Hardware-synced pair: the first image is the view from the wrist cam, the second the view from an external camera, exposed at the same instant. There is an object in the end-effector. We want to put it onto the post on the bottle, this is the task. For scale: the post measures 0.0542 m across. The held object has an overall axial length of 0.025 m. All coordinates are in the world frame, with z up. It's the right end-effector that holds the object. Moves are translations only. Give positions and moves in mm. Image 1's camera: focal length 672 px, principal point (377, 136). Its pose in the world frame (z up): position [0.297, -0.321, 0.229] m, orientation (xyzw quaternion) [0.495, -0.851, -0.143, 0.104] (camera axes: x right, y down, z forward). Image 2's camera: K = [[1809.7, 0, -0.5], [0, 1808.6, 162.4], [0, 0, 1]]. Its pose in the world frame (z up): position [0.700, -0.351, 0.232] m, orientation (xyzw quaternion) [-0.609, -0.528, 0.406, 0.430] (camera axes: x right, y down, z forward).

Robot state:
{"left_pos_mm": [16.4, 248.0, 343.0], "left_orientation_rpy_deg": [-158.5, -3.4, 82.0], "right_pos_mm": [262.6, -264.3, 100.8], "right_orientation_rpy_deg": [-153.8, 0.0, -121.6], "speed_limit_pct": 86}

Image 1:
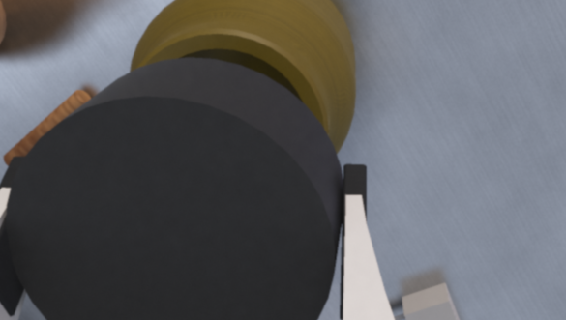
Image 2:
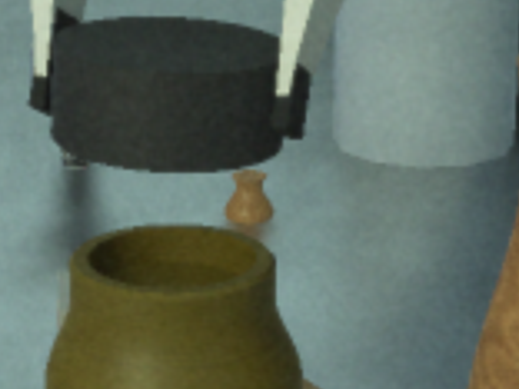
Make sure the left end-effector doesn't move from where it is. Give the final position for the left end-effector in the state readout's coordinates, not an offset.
[16.4, 248.0, 343.0]
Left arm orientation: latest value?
[-158.5, -3.4, 82.0]
